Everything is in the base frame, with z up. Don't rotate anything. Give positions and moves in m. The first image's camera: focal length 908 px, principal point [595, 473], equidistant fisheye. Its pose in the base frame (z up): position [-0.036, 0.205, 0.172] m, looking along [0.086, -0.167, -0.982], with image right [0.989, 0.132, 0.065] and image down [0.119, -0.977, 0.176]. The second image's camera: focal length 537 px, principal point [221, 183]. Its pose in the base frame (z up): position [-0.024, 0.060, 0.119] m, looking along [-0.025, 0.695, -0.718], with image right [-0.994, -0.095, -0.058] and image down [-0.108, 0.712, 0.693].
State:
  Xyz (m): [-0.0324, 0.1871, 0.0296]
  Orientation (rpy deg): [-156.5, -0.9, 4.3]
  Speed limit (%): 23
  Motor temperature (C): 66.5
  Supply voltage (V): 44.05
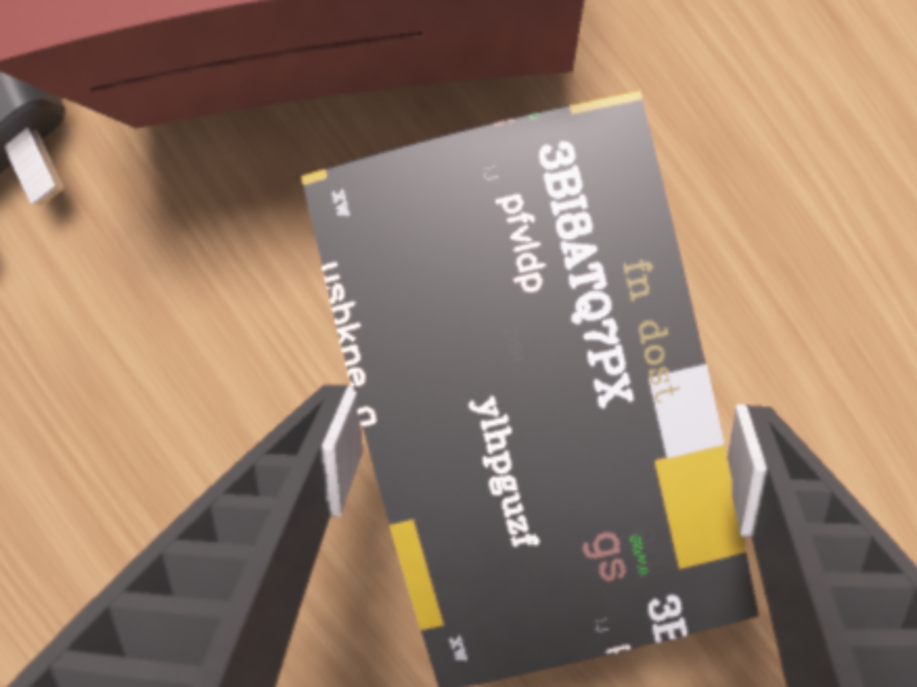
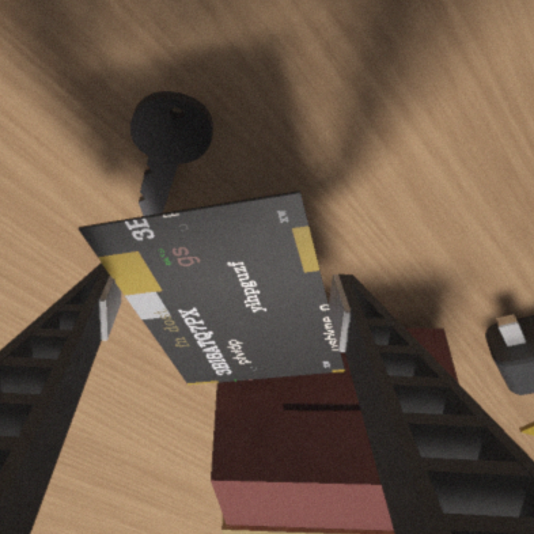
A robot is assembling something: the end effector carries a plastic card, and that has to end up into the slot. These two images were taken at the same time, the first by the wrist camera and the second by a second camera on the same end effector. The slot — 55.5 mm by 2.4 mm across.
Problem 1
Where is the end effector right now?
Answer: [-0.0324, 0.1871, 0.0296]

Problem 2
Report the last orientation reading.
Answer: [-156.5, -0.9, 4.3]

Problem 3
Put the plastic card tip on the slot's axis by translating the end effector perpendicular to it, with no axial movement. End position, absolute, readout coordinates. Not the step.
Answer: [-0.0656, 0.1802, 0.0328]
